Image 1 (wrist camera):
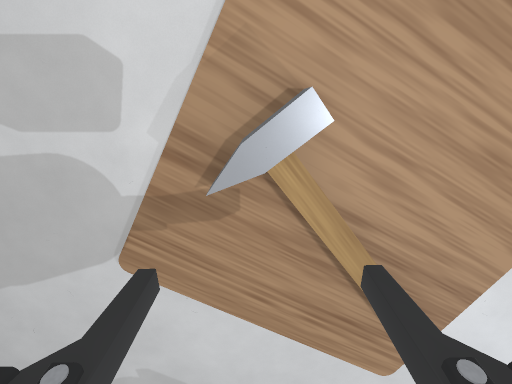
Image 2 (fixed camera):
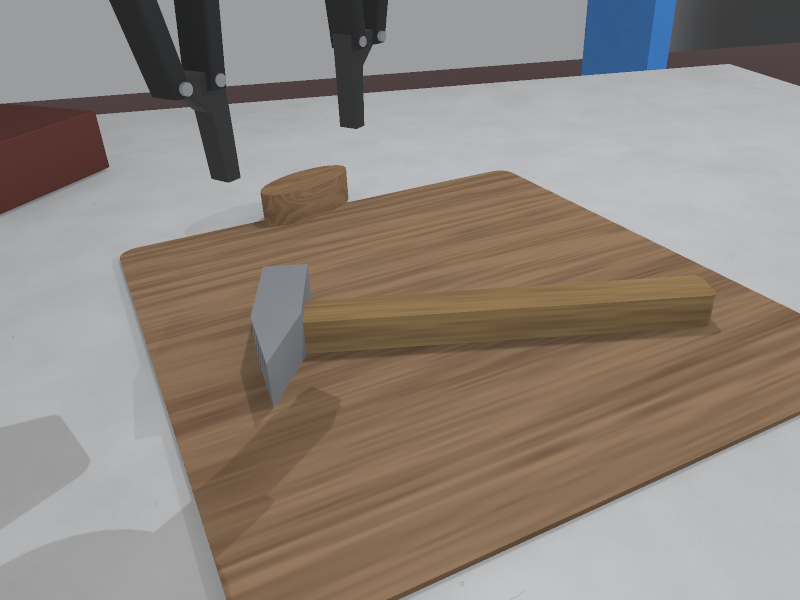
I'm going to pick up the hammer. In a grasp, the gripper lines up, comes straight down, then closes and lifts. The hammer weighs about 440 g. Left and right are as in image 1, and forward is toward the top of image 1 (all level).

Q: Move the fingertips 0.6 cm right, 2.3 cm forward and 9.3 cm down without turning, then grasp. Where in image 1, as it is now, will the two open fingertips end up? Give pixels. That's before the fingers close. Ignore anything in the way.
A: (214, 159) and (319, 157)

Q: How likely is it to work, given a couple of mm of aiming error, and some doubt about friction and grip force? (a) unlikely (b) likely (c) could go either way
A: c
